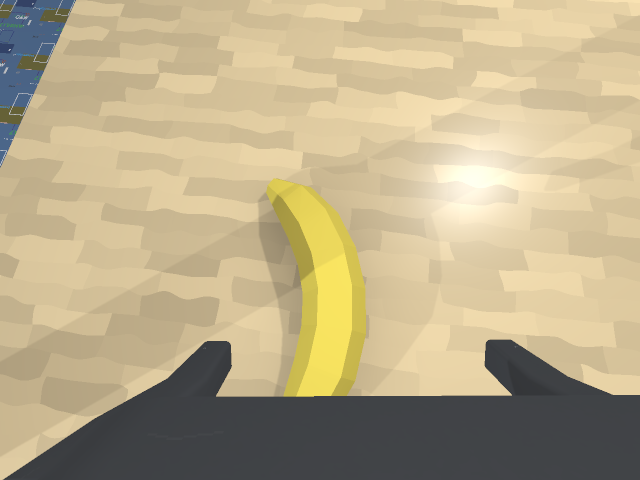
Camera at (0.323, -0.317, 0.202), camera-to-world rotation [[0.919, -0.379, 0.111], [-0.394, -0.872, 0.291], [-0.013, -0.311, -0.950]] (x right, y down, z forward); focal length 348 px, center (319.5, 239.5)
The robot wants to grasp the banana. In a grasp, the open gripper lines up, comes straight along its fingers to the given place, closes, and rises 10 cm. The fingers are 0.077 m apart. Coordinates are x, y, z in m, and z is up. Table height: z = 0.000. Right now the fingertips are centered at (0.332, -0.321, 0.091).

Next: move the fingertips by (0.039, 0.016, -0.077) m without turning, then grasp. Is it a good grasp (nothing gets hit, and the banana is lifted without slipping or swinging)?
No

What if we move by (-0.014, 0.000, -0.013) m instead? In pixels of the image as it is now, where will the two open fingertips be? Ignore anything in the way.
(200, 373) and (430, 372)

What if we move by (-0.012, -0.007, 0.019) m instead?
(173, 404) and (491, 403)

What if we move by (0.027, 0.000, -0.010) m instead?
(313, 323) and (541, 322)

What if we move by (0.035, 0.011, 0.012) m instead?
(321, 271) and (585, 269)

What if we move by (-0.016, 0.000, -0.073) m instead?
(239, 368) and (393, 367)

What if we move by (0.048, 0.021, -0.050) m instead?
(339, 271) and (503, 269)

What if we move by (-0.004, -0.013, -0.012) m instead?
(240, 399) and (477, 398)

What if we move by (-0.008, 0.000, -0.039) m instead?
(238, 362) and (427, 362)
